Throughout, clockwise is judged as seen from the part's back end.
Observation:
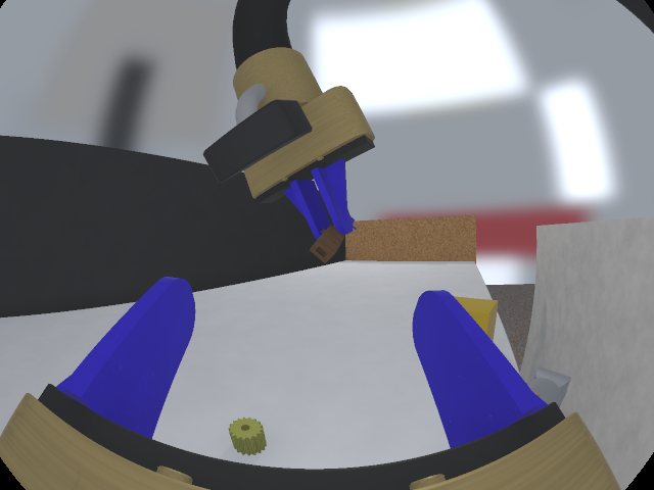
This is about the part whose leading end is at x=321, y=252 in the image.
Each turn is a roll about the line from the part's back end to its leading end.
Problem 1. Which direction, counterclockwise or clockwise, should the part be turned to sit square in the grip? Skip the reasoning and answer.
Counterclockwise
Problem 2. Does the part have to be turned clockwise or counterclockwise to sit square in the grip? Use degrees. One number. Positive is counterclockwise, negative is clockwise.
22
